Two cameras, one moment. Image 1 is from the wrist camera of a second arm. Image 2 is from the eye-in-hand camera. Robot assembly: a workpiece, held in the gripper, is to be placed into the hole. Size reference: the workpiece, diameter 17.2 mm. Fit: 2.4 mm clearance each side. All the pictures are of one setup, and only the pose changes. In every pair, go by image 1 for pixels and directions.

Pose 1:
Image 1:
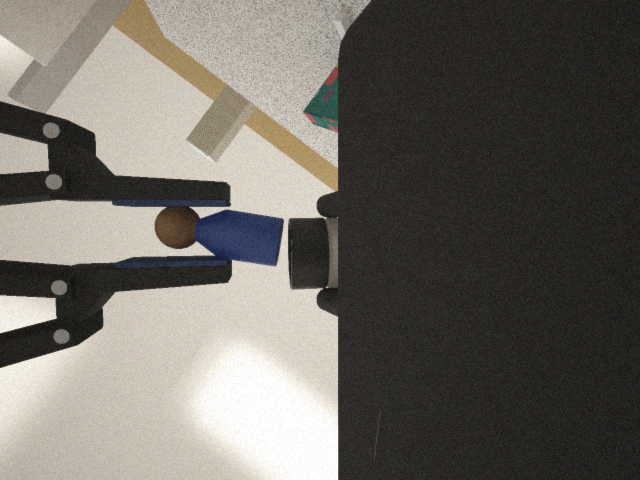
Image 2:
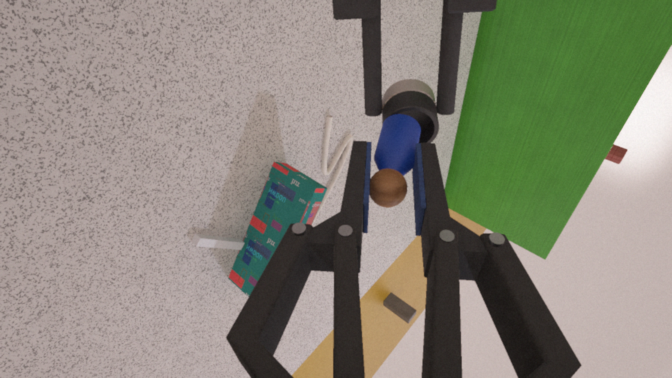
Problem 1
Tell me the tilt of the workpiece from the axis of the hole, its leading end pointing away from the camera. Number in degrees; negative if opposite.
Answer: -4
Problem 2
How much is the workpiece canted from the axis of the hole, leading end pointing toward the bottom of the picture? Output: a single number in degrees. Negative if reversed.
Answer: 10
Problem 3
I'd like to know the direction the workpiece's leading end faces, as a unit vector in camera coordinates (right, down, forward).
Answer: [0.99, 0.16, 0.07]

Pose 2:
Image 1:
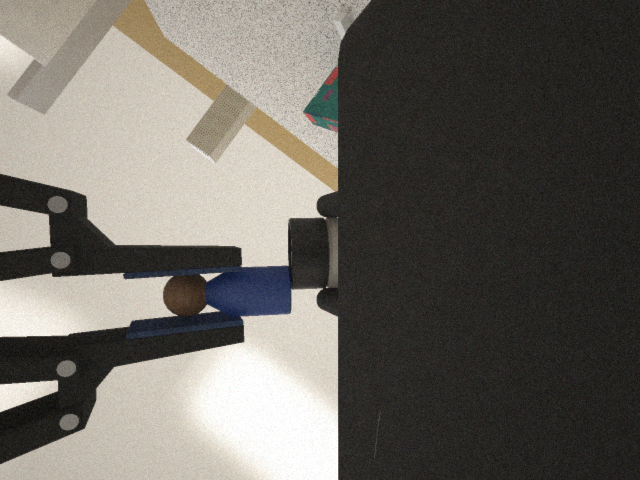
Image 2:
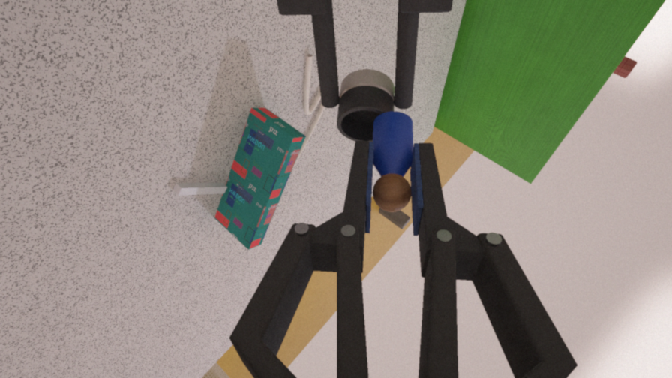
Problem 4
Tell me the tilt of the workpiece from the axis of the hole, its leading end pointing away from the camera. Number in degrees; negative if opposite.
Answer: 0
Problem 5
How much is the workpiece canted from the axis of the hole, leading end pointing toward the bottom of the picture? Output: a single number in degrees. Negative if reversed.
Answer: 0
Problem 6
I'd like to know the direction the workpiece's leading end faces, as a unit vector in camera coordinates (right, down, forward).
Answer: [0.99, -0.02, 0.14]

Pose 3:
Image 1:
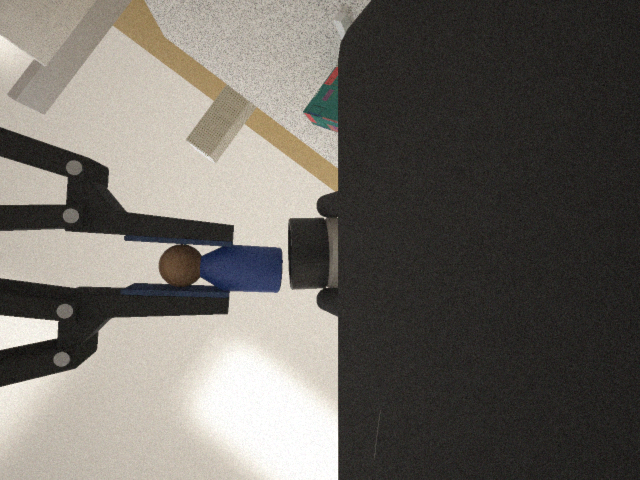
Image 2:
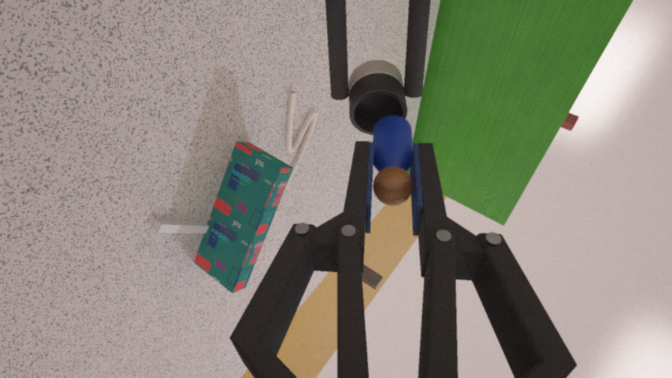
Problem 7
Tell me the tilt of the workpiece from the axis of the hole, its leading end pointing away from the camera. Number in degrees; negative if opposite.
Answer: 5
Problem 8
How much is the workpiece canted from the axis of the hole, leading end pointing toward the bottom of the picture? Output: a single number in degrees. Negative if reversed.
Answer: 5
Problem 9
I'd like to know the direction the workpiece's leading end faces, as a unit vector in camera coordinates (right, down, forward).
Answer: [0.97, 0.06, 0.22]

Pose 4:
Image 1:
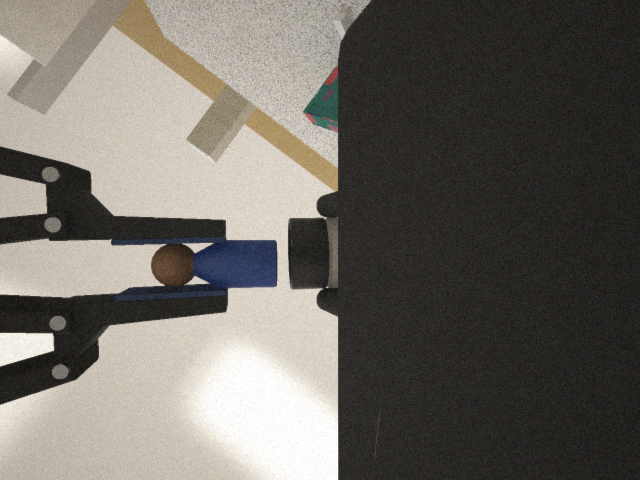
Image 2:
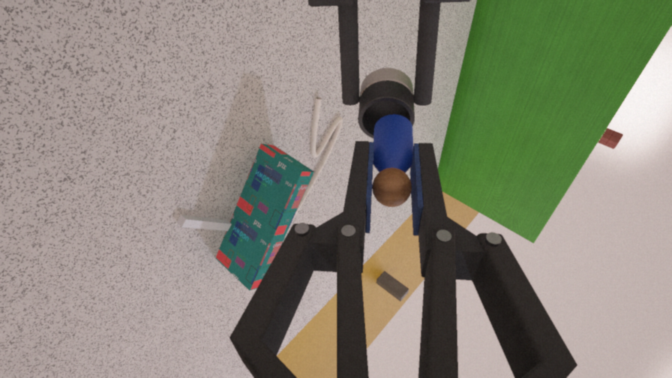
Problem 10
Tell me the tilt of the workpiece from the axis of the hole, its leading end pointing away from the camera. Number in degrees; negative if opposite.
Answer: 1
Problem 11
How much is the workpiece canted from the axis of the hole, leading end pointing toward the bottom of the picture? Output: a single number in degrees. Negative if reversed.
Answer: 1
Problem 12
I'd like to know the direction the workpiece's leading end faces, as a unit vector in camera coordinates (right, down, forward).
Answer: [0.99, 0.00, 0.15]
